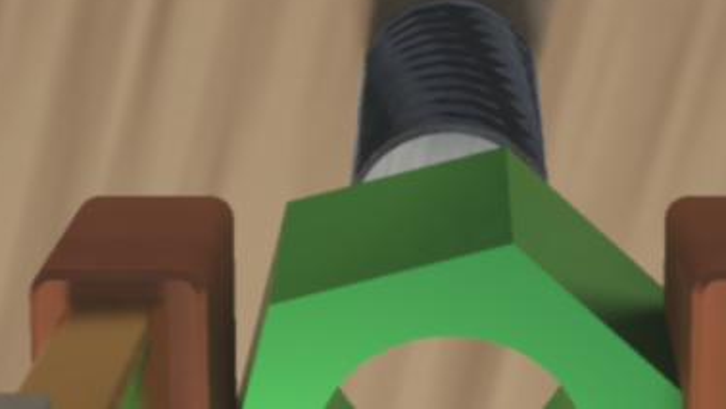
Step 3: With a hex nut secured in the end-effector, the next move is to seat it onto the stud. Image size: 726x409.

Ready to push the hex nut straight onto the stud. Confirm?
Yes. It's lined up and straight, so push it straight on.
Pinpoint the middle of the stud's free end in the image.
(449, 221)
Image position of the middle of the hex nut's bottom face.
(449, 339)
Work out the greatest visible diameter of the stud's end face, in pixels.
191
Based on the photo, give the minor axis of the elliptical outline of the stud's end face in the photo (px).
171
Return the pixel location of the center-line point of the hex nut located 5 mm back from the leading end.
(449, 379)
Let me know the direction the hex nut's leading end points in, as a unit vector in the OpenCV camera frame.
[0.00, -0.30, 0.95]
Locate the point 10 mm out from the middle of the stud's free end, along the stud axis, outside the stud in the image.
(449, 286)
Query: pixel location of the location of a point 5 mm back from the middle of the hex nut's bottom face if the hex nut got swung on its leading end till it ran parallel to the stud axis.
(449, 379)
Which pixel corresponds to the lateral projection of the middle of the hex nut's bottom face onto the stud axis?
(449, 337)
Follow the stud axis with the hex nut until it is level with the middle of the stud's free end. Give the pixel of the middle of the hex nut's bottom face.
(449, 222)
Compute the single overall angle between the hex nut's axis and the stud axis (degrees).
0.2
